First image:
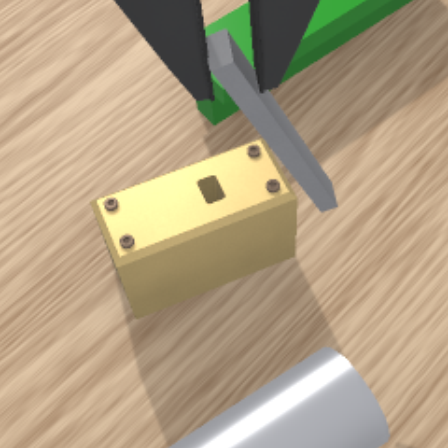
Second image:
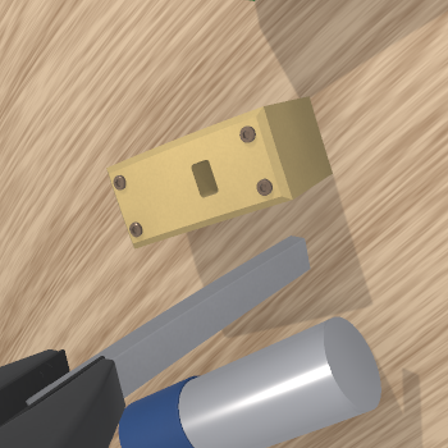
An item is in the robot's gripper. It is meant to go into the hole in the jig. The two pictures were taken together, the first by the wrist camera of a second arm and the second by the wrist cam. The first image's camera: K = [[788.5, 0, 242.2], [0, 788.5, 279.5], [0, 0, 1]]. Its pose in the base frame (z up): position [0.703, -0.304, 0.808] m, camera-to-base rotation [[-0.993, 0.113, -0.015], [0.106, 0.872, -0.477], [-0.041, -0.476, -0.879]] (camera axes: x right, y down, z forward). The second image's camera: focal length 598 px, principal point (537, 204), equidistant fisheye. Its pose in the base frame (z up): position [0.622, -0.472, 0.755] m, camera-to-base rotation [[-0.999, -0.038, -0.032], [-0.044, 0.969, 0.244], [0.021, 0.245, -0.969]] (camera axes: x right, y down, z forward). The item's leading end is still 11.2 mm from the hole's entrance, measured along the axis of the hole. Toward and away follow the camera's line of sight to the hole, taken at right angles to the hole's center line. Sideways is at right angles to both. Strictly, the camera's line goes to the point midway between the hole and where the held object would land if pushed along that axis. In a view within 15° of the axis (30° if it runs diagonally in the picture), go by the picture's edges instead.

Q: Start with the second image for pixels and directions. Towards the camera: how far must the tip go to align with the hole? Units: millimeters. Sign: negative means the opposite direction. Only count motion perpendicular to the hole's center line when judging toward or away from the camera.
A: -20
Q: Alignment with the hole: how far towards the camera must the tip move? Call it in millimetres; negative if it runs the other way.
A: -20
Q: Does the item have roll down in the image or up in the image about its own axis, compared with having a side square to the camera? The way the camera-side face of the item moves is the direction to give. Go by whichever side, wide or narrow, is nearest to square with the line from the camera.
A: down
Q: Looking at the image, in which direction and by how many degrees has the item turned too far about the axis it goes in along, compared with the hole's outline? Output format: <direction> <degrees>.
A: clockwise 15
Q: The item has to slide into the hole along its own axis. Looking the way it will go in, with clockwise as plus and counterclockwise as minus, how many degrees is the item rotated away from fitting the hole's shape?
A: +15°
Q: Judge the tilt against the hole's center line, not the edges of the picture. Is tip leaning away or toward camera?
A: toward
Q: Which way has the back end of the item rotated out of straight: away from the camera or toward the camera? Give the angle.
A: Away from the camera, 22°
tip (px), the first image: (326, 196)
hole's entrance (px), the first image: (211, 189)
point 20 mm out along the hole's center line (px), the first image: (205, 147)
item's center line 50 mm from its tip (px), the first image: (262, 109)
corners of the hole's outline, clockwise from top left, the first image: (195, 181), (214, 174), (226, 197), (207, 204)
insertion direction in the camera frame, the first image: [0.04, 0.48, 0.88]
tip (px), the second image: (300, 252)
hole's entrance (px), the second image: (204, 178)
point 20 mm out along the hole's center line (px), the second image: (165, 196)
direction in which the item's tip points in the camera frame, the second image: [0.34, -0.33, 0.88]
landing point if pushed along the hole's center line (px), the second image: (315, 238)
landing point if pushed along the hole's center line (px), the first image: (324, 218)
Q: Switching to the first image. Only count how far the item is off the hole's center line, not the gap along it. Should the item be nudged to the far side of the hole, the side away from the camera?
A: Yes
